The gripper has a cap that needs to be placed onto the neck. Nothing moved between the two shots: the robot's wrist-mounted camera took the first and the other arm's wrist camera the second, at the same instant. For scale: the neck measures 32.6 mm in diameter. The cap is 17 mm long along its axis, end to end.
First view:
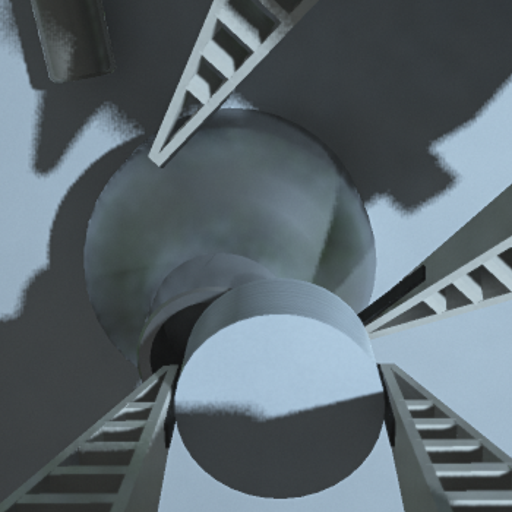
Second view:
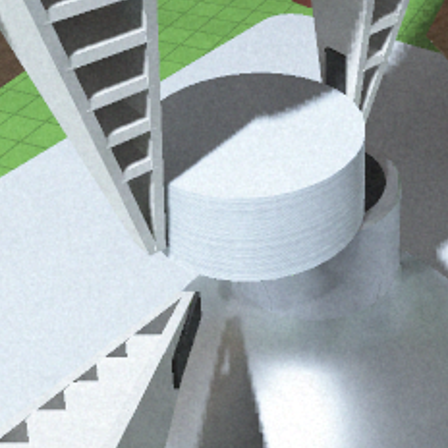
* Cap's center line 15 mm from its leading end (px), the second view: [251, 137]
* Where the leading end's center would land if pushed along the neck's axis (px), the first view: [279, 364]

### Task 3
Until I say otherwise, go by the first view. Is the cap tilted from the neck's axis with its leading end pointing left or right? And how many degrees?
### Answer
0 degrees
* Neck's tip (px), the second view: [314, 180]
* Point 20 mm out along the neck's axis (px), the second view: [312, 87]
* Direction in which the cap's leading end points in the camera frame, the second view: [0.00, 0.86, 0.52]

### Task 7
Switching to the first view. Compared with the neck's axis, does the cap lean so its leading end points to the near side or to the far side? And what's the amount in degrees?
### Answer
0 degrees
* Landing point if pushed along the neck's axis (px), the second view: [256, 208]
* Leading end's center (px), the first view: [279, 364]
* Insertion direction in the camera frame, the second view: [0.00, 0.86, 0.52]
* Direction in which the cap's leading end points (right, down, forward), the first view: [0.01, -0.29, 0.96]
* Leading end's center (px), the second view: [256, 207]
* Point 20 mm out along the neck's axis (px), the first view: [206, 416]
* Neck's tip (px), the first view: [215, 361]

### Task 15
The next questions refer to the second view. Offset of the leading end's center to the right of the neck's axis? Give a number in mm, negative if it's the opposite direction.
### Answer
-11

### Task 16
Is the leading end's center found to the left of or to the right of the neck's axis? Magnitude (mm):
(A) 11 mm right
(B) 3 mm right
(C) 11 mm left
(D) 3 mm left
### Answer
C
